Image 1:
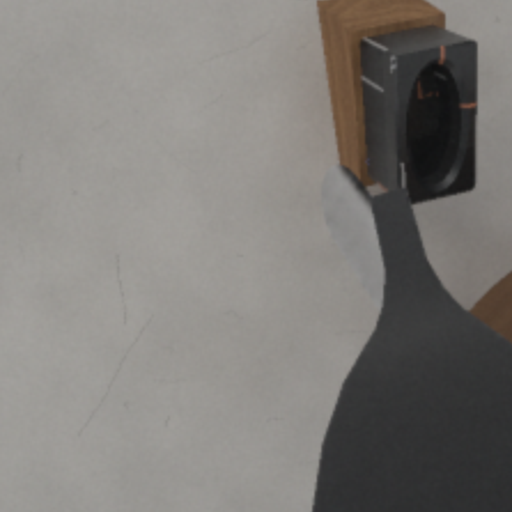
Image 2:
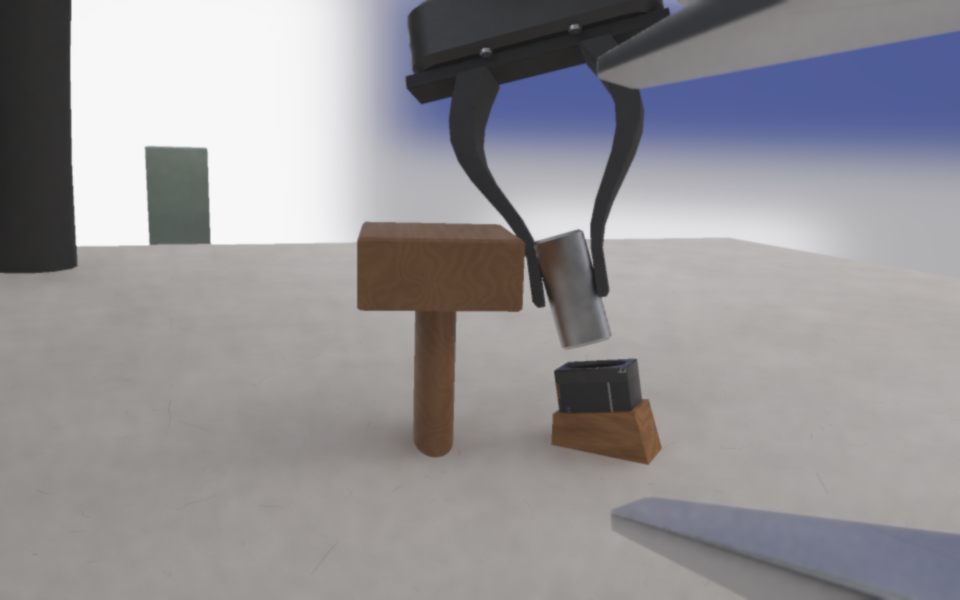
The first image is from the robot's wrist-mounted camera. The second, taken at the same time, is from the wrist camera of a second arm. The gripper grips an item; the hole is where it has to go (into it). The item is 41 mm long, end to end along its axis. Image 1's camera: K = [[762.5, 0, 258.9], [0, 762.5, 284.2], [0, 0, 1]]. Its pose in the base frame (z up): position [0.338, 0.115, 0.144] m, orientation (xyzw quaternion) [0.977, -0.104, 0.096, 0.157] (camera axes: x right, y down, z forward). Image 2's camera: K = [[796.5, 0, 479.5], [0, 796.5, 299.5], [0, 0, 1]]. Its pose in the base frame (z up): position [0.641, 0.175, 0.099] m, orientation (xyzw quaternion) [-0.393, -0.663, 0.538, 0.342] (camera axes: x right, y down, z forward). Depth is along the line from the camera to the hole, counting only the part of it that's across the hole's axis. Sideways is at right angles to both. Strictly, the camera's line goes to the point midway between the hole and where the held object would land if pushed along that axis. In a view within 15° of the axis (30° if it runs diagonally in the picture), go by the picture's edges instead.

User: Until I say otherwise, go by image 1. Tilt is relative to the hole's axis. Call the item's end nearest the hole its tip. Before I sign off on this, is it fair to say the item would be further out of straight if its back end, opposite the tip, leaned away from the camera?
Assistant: Yes
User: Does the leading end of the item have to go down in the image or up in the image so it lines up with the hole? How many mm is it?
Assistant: 19.1 mm up
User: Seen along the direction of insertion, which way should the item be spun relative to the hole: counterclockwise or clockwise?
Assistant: It should be spun clockwise.
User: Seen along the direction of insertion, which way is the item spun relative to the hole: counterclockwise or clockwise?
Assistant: It's spun counterclockwise.
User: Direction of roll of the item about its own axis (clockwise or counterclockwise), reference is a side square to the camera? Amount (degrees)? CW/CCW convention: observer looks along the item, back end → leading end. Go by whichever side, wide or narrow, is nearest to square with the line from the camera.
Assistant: 13.8 deg clockwise
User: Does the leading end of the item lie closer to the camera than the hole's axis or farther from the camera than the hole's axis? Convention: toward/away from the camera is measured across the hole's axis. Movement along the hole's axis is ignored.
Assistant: closer
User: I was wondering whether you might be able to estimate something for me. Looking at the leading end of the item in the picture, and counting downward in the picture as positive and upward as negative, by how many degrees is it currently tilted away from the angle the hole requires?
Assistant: -5.6°
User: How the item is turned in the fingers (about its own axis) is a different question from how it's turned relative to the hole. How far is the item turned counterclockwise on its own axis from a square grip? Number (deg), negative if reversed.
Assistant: 0.3
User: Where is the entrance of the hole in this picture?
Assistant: (437, 127)
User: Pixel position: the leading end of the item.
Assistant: (345, 209)
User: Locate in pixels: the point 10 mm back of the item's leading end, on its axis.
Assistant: (368, 243)
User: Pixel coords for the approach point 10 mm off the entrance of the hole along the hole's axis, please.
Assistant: (467, 147)
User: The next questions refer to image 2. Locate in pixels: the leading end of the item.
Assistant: (587, 344)
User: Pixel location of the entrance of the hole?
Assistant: (595, 364)
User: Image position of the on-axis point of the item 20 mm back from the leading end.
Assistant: (572, 291)
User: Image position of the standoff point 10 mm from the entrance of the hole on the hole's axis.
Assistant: (591, 335)
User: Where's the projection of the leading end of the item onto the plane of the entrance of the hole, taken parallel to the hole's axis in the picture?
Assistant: (588, 354)
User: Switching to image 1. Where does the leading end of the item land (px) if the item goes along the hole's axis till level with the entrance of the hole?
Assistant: (337, 201)
